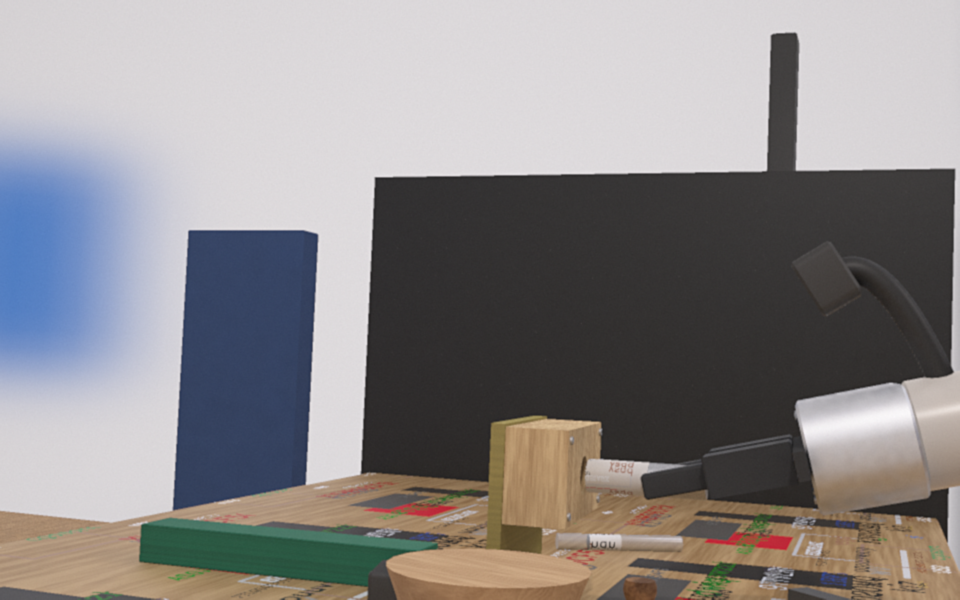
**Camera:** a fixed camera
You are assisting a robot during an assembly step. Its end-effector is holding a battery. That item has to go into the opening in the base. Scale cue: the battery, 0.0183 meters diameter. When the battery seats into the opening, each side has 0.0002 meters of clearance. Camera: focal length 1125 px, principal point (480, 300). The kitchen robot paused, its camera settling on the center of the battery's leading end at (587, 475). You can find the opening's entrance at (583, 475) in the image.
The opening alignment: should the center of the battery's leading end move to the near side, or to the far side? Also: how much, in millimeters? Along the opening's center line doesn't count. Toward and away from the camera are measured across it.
Hard to tell from this view: somewhere between 4.0 mm to the near side and 9.0 mm to the far side. I'd look again from closer, or from another side.
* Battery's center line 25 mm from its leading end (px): (633, 478)
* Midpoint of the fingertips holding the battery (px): (647, 484)
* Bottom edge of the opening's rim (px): (582, 492)
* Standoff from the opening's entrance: 2.3 mm
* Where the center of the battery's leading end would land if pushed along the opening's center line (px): (583, 475)
